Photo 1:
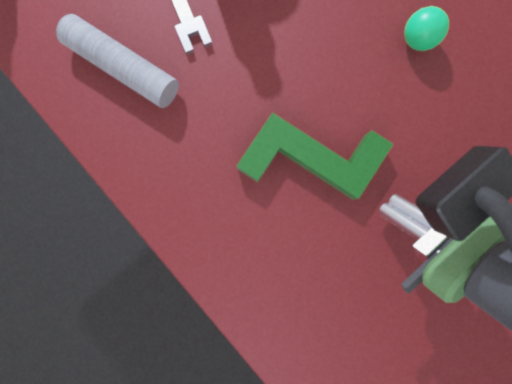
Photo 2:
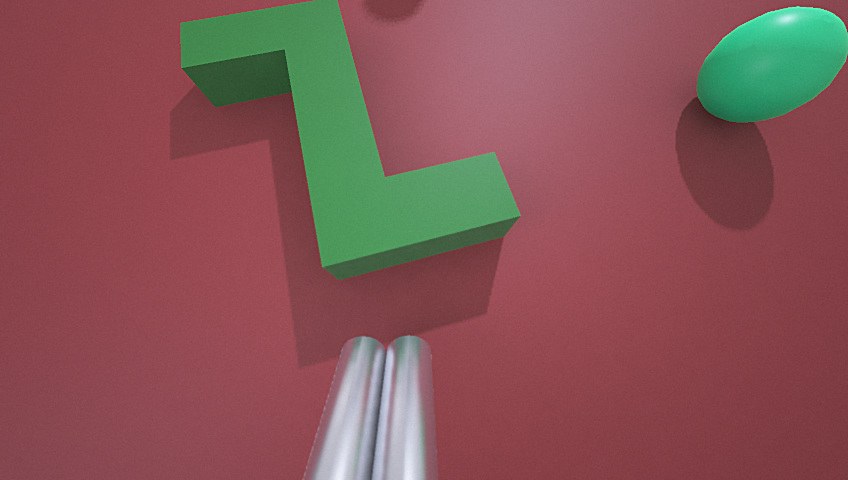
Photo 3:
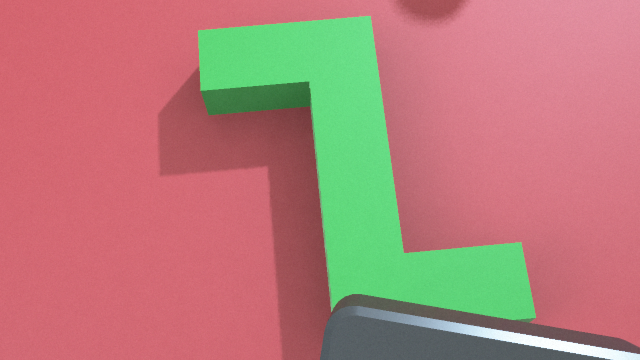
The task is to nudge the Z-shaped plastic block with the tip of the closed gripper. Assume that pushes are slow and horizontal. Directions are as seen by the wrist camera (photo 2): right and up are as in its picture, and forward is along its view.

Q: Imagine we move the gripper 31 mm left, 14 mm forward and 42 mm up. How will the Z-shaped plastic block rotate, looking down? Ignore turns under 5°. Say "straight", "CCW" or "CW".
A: CW

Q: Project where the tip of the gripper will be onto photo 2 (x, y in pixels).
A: (305, 222)

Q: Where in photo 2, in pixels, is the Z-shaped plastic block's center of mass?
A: (337, 126)

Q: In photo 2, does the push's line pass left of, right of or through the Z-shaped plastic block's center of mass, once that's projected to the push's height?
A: Left of it

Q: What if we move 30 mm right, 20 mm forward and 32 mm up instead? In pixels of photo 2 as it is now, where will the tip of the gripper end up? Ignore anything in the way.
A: (472, 251)
